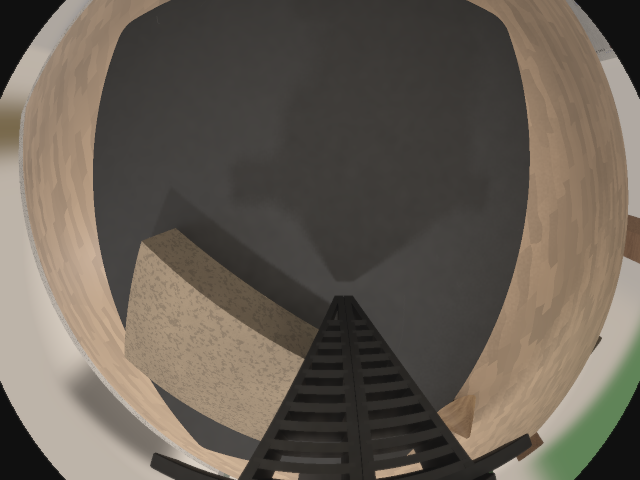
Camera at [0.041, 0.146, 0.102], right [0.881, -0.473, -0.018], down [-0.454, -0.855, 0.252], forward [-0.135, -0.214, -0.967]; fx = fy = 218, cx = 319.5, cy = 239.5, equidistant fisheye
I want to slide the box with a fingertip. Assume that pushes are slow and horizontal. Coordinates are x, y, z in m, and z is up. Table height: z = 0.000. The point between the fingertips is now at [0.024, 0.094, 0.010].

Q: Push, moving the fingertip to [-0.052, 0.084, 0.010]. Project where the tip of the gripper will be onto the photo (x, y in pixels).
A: [237, 355]

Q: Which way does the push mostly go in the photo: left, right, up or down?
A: left

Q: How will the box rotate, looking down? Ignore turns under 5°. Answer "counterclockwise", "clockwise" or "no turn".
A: no turn
